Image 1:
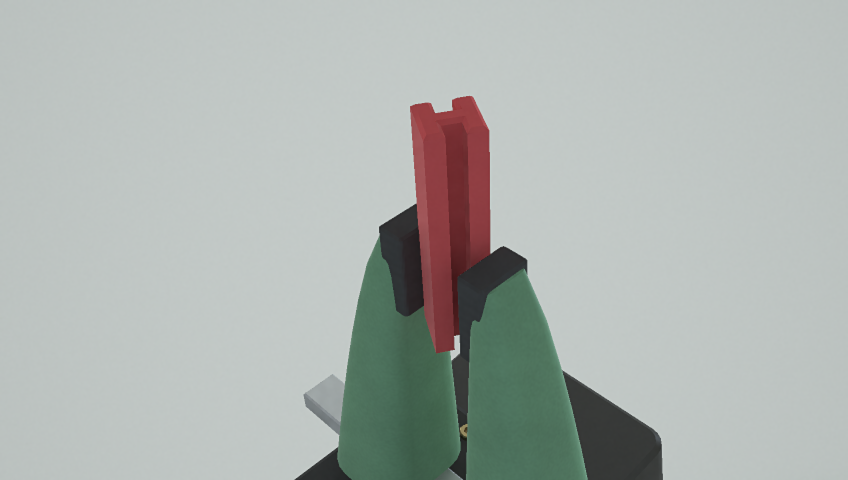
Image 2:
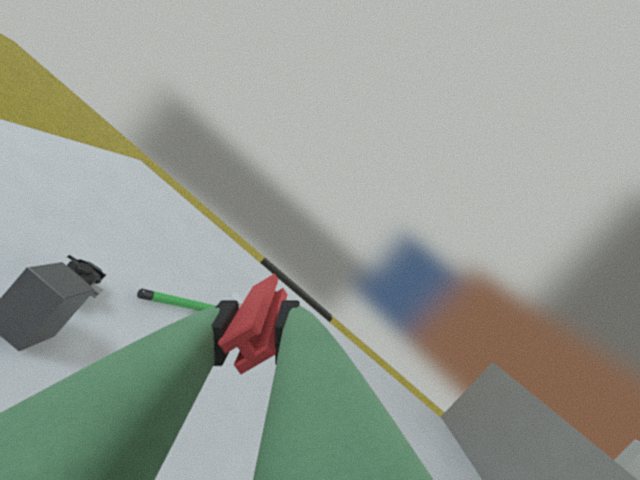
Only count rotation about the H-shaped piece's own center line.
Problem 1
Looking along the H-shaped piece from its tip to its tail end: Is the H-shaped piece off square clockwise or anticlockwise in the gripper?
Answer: clockwise
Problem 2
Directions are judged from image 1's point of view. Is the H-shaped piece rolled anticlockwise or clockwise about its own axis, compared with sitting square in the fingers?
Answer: clockwise
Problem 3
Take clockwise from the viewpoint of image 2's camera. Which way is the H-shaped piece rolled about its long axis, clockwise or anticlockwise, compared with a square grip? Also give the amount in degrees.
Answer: anticlockwise, 32°
